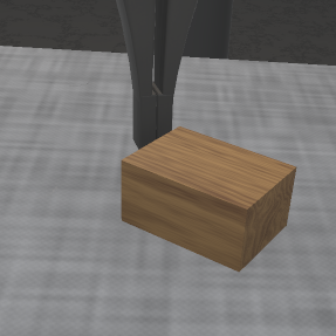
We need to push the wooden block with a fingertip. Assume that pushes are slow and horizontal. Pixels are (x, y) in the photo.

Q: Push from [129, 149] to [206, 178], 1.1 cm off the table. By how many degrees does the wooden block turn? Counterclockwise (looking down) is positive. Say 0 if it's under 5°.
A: -27

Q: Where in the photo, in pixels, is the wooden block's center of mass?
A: [207, 194]

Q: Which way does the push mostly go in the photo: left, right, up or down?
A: right
